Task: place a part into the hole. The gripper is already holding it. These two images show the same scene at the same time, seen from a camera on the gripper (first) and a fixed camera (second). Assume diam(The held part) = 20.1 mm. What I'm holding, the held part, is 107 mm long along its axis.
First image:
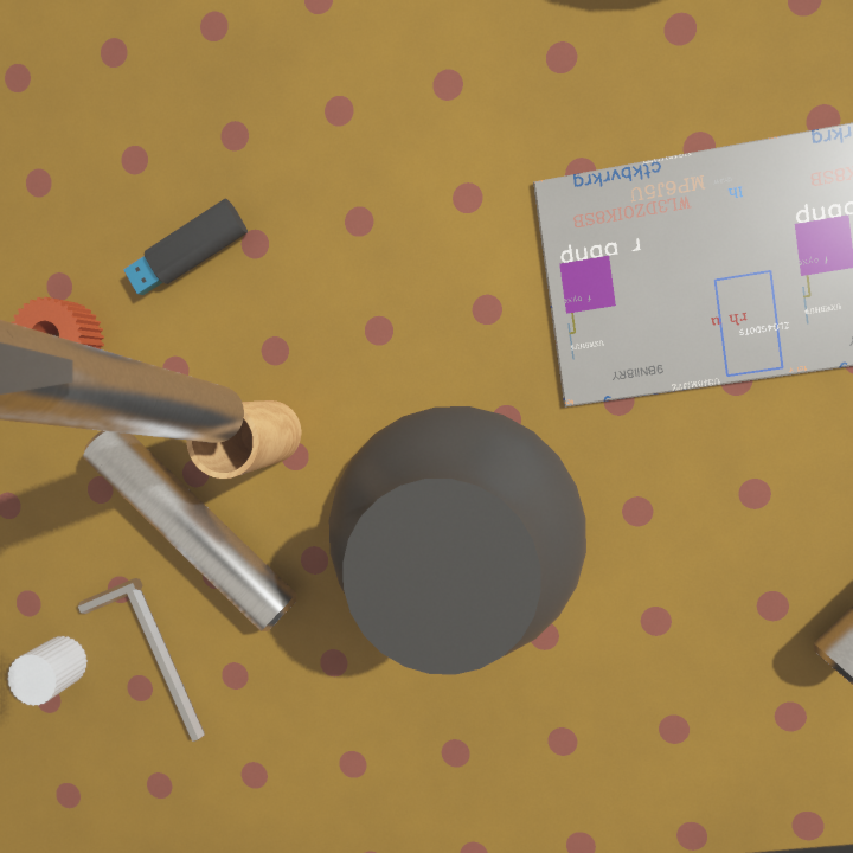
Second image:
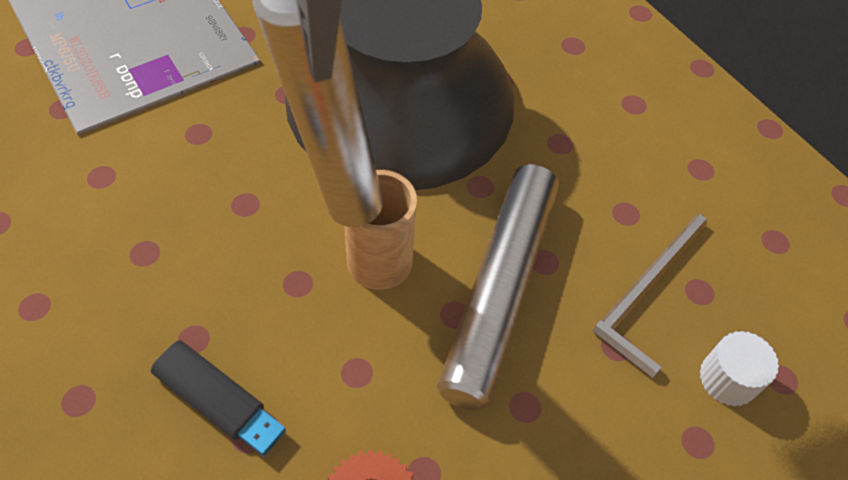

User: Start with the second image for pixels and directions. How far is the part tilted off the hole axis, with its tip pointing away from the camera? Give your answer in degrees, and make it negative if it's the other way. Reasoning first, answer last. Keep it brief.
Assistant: If it were straight, the part would be seen about 35° from end-on
It's seen about 31° from end-on
Its back end leans 35 - 31 = 4° nearer to the camera, so its tip points further from the camera
Answer: 4
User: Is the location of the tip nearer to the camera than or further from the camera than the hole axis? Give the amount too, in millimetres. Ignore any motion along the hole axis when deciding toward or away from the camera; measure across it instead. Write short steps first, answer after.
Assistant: The second image: tip at x=355, y=205, hole at x=379, y=199
The first image: tip at x=219, y=414, hole at x=222, y=440
Let g be the gap along the axis, d the offset away from the second image's camera, and s the offset to the right in the second image
s ≈ -8.8 mm
In the second image it looks -2.2 mm out along the axis: 0.57 g + 0.82 d + 0.02 s = -2.2
In the first image it looks -0.9 mm out along the axis: 0.45 g - 0.76 d + 0.47 s = -0.9
Solving: g = 1.4 mm, d = -3.4 mm
Answer: Nearer, 3.4 mm
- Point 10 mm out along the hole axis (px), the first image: x=208, y=443
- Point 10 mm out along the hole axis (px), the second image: x=380, y=183
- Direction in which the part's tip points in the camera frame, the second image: [0.07, 0.45, 0.89]
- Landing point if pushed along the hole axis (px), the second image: x=355, y=207
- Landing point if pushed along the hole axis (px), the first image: x=221, y=414
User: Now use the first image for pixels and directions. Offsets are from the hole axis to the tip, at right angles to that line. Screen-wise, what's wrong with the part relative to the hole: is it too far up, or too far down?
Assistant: It's too far up on the screen.
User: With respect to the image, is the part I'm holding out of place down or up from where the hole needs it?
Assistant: up
